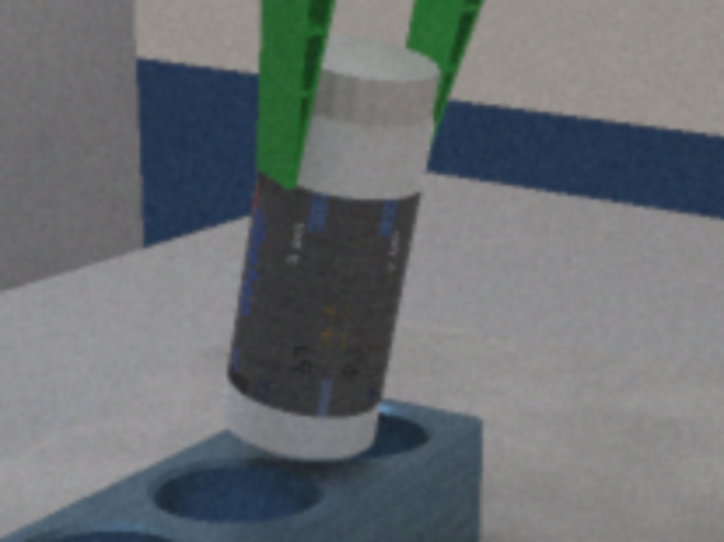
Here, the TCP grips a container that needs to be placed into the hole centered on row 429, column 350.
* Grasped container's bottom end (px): (296,430)
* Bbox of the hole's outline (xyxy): [272, 404, 427, 456]
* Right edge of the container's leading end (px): (365,440)
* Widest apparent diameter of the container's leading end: 140 px
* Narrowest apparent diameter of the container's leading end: 58 px
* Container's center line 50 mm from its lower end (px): (324,270)
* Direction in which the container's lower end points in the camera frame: [-0.16, 0.86, 0.49]
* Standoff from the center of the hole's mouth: 0.54 cm
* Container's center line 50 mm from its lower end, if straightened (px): (295,263)
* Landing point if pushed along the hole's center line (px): (296,447)
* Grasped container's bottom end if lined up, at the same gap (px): (350,413)
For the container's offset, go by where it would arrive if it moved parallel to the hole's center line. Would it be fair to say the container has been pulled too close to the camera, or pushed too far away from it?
pulled
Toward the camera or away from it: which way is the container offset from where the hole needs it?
Toward
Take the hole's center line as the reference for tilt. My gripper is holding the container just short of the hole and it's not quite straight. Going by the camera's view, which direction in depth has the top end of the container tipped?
Toward the camera
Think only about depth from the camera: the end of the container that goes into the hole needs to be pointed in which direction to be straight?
Toward the camera
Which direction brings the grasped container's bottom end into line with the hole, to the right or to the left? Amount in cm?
Right, 1.60 cm
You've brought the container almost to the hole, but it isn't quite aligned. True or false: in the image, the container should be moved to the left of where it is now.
False
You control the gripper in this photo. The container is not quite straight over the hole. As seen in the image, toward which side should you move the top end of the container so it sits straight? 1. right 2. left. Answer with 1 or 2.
2
